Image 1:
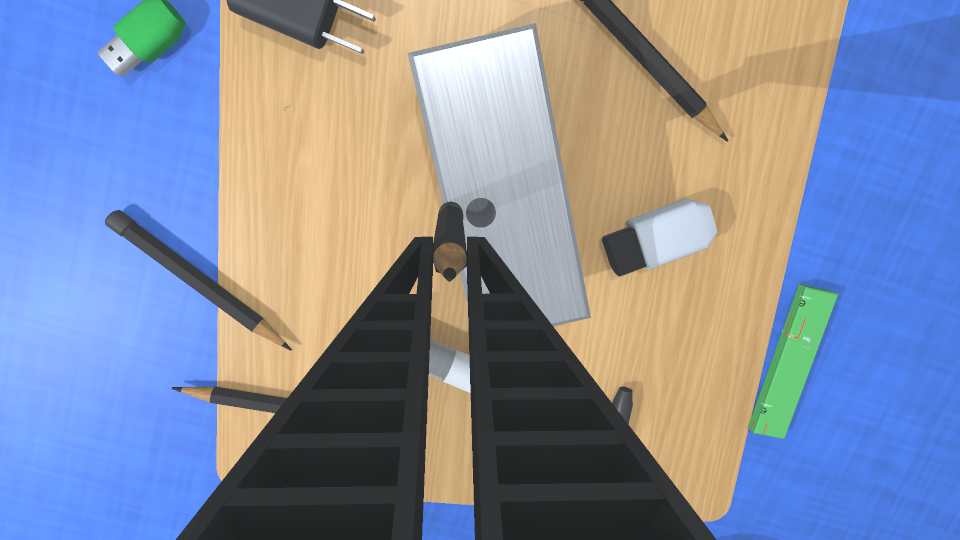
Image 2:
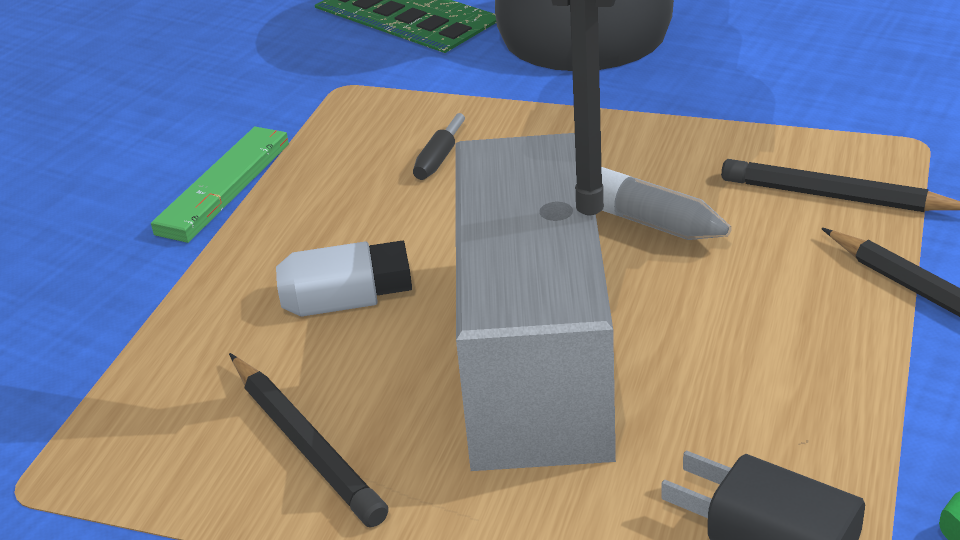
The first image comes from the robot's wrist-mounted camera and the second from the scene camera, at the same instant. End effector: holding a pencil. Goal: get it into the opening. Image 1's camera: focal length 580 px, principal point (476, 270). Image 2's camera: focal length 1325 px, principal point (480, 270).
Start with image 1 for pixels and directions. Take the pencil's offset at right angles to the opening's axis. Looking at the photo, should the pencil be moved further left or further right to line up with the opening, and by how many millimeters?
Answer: Further right, 10.1 mm
